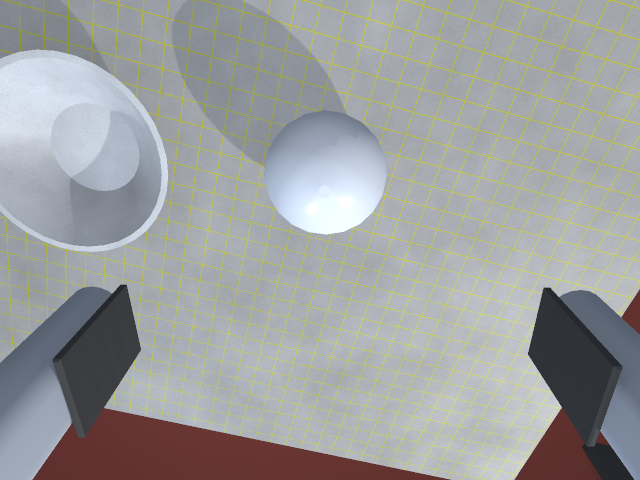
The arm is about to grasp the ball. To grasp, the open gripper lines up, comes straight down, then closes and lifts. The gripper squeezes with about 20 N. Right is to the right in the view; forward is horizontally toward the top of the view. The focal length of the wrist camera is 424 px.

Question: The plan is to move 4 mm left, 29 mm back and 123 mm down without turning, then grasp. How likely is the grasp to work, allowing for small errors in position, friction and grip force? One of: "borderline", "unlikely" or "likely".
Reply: unlikely
